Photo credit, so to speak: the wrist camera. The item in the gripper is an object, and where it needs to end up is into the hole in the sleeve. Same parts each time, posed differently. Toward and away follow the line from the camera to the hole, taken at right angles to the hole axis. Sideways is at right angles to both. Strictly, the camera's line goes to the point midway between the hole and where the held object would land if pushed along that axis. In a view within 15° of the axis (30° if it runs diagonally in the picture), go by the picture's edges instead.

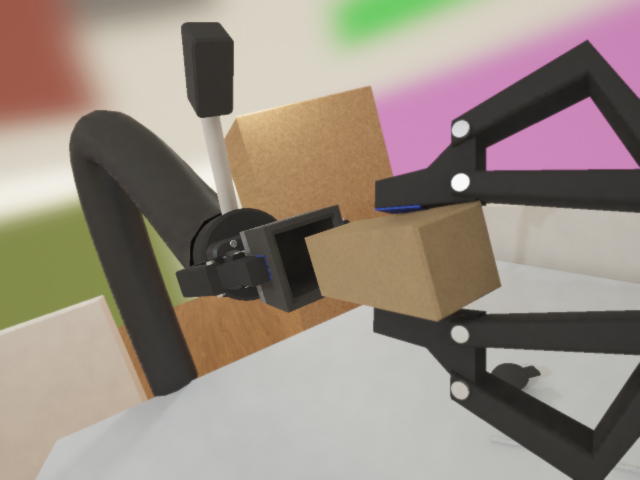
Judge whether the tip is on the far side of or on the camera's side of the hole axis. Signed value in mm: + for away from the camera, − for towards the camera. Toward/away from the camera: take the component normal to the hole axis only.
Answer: 1

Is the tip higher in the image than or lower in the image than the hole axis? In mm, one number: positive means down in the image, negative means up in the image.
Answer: 0

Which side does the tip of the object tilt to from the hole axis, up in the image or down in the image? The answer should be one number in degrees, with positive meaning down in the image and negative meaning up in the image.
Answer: 0.4

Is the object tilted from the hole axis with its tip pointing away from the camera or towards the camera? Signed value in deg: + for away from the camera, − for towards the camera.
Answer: 0.1

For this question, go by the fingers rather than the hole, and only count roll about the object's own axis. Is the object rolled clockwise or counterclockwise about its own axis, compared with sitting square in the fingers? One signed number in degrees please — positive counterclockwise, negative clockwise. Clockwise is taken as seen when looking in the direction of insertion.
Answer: 19.1

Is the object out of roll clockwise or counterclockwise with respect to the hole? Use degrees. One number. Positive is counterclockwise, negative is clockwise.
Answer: 0.0
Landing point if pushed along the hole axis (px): (317, 257)

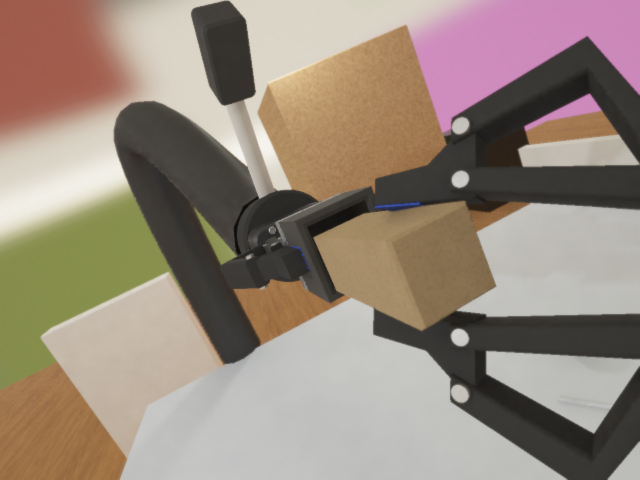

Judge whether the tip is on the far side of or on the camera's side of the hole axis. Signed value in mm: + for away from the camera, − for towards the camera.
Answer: -4

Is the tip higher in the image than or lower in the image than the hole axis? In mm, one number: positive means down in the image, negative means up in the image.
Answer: 4

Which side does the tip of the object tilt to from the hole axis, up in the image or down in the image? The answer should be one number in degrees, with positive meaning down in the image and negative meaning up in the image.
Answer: 0.6

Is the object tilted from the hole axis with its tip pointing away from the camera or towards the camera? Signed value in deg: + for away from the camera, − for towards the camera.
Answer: 1.9

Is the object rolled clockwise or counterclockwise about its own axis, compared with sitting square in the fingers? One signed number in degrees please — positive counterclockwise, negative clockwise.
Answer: 26.4

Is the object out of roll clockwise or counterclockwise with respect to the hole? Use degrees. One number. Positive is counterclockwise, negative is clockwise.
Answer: -0.1
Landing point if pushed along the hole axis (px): (341, 250)

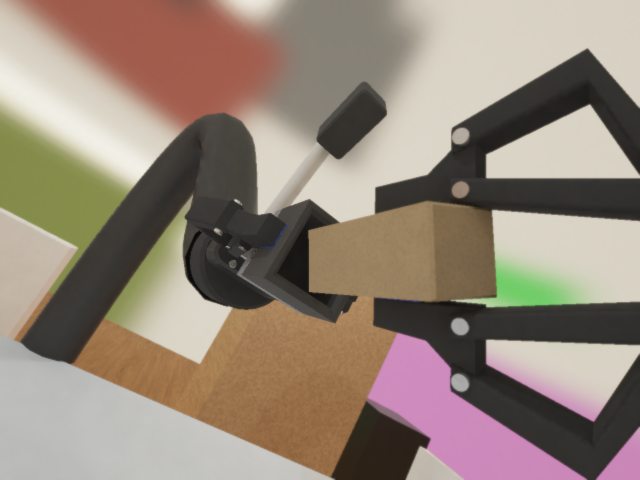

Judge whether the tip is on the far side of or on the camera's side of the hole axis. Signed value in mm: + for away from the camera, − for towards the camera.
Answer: 0

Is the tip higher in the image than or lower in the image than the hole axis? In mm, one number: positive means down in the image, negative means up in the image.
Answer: 0

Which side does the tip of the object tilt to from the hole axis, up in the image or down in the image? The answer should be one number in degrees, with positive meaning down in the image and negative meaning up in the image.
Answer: 1.9

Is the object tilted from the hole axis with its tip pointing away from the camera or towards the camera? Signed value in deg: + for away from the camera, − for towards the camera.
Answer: -1.4

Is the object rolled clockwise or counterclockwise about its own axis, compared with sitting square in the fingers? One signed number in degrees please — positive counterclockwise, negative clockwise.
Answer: -0.1

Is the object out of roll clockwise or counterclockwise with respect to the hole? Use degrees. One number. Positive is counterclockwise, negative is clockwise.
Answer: 31.5
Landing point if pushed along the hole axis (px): (322, 261)

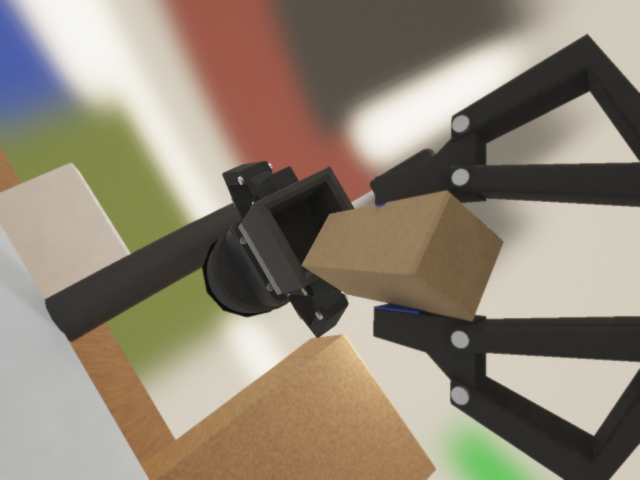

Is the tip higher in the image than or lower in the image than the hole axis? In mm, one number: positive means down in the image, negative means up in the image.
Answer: 16

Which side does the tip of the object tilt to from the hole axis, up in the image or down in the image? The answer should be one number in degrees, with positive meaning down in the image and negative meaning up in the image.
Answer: -11.3

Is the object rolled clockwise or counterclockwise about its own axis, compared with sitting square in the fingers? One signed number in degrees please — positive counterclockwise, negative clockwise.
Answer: -29.8

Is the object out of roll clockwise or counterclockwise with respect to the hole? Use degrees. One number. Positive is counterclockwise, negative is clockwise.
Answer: 30.9
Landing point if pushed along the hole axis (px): (334, 256)

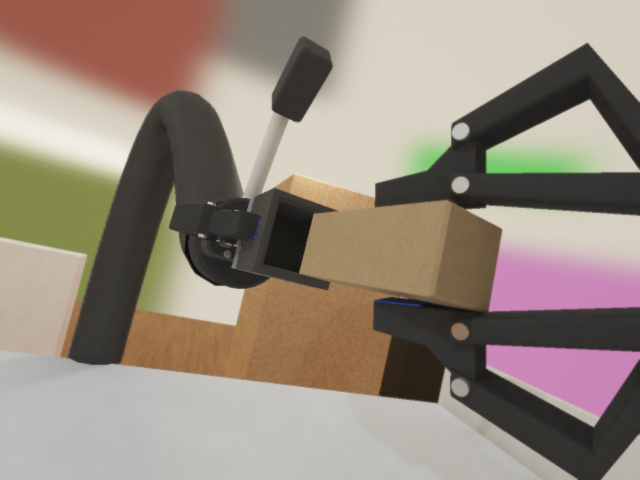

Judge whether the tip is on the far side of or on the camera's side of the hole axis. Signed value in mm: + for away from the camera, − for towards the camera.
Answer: 1

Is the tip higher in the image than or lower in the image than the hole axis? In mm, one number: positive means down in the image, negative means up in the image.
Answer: 5

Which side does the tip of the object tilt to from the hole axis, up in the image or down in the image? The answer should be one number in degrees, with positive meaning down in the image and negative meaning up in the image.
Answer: -2.2

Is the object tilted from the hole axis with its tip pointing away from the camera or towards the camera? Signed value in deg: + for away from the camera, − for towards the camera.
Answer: -6.1

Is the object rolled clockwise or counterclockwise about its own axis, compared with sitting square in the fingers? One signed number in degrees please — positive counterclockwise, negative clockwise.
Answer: -13.5

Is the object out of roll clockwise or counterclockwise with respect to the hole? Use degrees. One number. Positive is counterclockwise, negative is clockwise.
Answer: 0.1
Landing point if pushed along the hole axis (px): (304, 251)

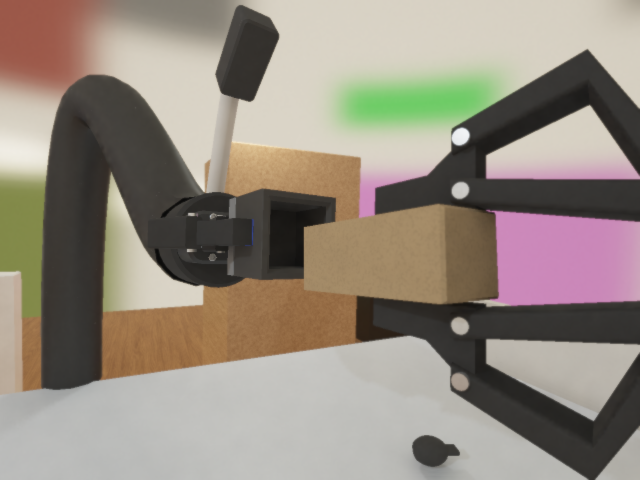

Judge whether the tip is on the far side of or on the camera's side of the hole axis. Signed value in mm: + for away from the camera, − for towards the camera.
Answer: -1

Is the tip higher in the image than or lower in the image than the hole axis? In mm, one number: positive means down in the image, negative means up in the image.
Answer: 10

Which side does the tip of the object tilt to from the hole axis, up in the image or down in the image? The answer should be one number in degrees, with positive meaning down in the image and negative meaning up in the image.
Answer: 2.1

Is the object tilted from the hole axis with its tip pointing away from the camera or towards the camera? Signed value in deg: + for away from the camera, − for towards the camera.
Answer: -0.1

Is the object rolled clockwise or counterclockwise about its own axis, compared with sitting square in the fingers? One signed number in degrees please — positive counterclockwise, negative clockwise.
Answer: 0.0

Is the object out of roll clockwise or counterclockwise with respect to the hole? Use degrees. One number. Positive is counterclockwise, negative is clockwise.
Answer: 0.0
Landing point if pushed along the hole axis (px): (300, 257)

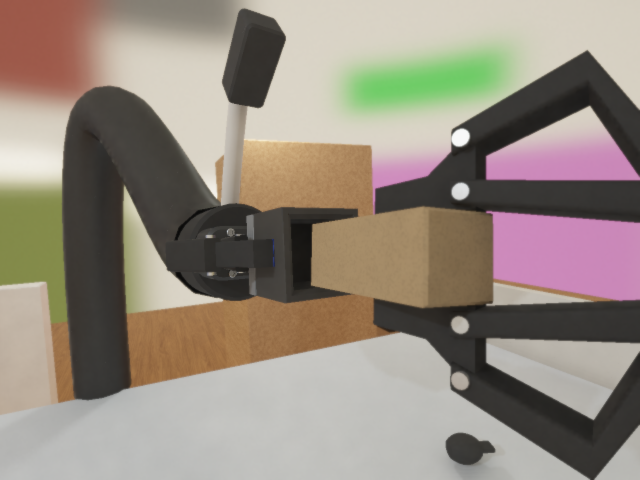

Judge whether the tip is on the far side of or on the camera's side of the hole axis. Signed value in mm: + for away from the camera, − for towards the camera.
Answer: 0

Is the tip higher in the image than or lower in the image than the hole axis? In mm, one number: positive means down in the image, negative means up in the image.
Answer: 1

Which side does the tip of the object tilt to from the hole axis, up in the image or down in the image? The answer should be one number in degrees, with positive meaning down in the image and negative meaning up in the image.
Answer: -0.4

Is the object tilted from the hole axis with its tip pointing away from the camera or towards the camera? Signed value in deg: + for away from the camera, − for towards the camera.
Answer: 5.4

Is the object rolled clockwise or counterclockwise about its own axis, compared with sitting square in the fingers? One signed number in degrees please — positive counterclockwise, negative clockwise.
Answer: 0.0

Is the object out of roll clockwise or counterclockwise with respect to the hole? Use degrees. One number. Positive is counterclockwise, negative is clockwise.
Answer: -3.9
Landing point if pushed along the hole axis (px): (324, 255)

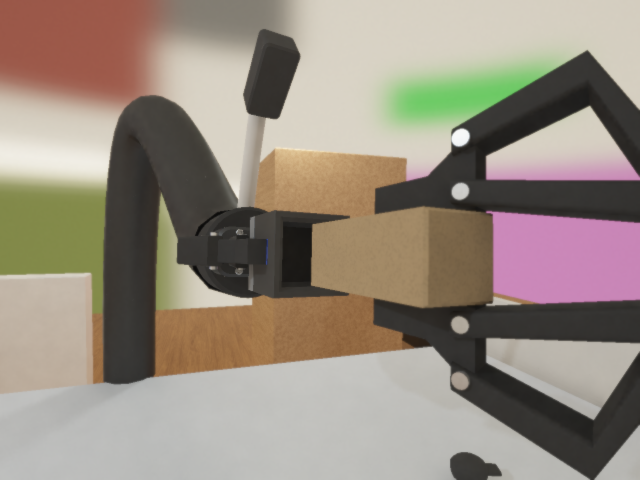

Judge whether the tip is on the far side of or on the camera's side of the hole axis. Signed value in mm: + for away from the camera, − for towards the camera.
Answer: 0

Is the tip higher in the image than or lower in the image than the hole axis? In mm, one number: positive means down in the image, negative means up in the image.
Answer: 0

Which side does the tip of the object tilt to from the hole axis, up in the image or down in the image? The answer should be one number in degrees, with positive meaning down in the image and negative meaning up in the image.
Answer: 0.0

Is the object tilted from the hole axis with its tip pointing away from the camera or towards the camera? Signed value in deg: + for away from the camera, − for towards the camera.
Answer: 0.0

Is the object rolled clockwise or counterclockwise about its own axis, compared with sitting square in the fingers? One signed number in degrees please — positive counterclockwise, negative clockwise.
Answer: 0.0

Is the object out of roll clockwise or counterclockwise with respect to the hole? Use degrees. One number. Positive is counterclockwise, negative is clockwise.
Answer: 0.0
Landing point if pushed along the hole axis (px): (313, 254)
